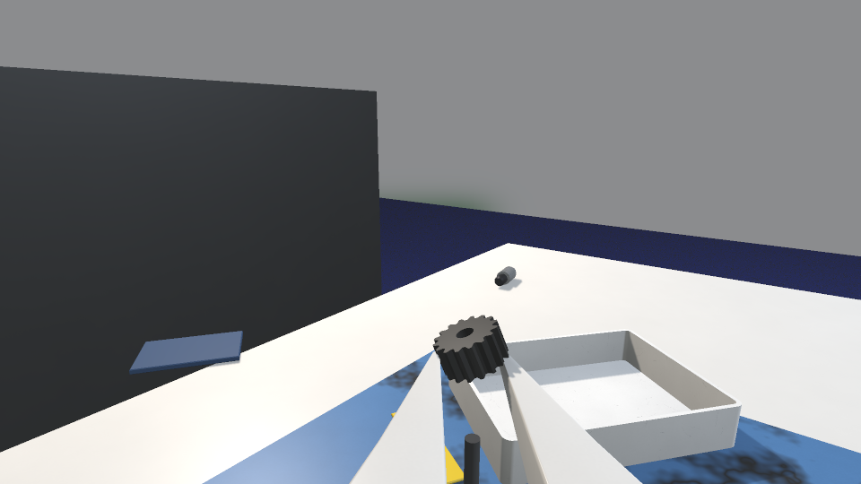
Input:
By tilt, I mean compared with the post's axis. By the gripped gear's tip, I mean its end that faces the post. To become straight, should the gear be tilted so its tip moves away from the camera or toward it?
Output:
It should be tilted so its tip moves toward the camera.
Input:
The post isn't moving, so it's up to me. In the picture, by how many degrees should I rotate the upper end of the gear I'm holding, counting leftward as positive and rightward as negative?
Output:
-21°
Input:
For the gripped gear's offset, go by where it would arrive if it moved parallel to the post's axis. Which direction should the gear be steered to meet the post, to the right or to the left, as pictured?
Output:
It should be steered to the left.
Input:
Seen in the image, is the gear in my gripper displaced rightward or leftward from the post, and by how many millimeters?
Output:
Rightward, 0.8 mm
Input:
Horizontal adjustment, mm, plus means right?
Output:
-0.8 mm
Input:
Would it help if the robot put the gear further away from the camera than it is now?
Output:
Yes
